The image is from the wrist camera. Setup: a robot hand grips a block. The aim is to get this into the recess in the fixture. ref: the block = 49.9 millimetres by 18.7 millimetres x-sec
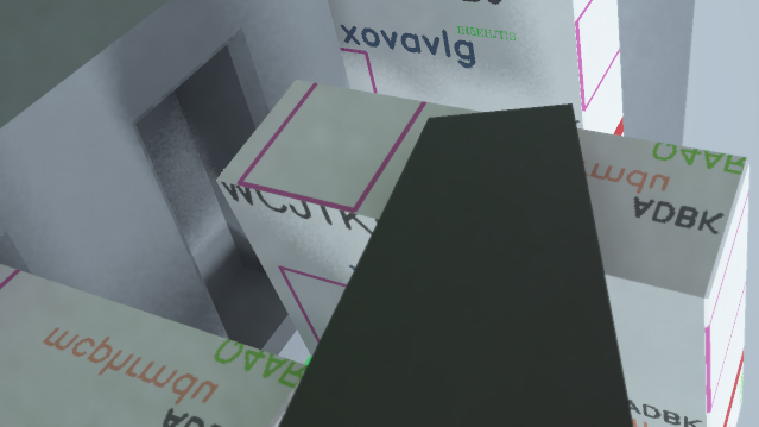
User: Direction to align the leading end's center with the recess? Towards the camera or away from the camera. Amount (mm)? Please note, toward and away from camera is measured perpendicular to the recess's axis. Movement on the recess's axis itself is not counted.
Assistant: 1.3 mm away
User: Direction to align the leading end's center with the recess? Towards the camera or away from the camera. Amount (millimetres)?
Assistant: 1.3 mm away
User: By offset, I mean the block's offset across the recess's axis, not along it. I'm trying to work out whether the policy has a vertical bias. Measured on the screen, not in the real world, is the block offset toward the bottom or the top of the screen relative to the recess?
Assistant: Bottom
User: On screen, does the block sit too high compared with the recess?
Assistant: No
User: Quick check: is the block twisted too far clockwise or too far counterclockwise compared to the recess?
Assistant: counterclockwise
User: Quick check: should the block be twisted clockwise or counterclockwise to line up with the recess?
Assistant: clockwise
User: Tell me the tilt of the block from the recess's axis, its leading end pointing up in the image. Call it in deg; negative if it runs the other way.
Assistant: +0.3
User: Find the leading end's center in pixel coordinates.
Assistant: [313, 248]
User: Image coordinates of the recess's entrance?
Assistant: [245, 220]
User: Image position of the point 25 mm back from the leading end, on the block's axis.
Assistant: [467, 290]
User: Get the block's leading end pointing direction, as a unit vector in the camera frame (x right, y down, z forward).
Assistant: [-0.89, -0.15, 0.43]
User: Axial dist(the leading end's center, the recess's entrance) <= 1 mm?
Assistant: No
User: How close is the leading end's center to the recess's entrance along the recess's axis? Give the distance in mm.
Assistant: 13.9 mm
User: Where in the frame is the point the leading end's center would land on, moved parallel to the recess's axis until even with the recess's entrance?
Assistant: [237, 229]
